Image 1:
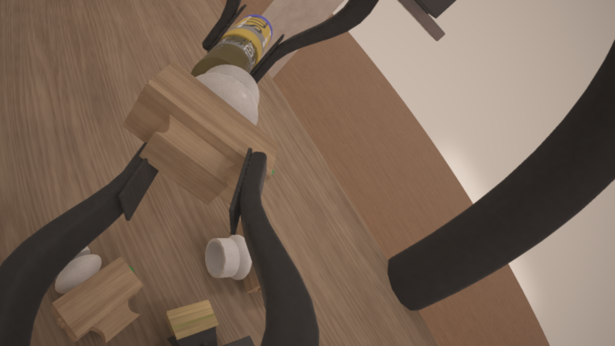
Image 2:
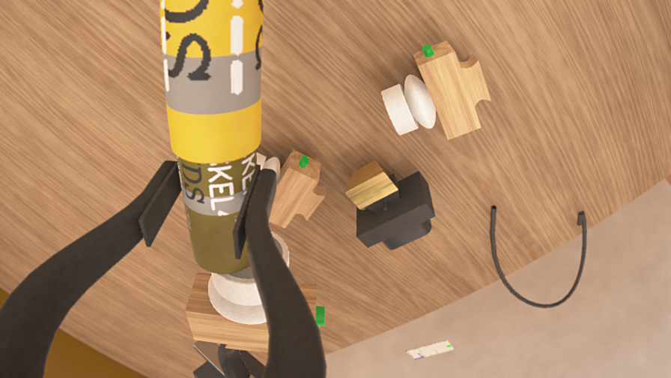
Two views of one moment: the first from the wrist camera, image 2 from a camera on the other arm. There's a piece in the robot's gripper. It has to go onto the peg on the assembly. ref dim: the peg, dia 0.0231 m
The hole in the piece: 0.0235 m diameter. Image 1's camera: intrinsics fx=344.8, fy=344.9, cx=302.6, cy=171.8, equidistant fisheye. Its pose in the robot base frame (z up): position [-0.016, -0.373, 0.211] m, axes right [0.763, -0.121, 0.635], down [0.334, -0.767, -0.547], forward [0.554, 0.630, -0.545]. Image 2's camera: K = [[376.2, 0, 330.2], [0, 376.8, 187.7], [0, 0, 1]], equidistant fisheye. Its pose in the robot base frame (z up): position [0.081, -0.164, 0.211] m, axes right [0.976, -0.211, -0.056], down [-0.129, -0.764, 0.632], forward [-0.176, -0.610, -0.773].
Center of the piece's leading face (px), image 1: (228, 94)
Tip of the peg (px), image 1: (214, 82)
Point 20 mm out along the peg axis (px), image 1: (201, 101)
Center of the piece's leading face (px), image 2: (248, 252)
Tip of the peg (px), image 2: (226, 249)
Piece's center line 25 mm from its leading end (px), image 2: (252, 297)
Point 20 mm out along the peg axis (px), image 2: (231, 287)
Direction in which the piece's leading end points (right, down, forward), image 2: [0.10, -0.81, -0.57]
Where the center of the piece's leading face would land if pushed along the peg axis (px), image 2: (248, 251)
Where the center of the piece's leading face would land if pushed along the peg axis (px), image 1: (228, 93)
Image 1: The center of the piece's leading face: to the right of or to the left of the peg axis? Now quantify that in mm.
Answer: 5.8 mm right
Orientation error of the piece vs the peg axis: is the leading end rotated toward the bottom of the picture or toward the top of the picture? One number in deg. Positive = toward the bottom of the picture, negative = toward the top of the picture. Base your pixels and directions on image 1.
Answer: -0.8
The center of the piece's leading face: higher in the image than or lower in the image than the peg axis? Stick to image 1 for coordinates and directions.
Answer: Lower
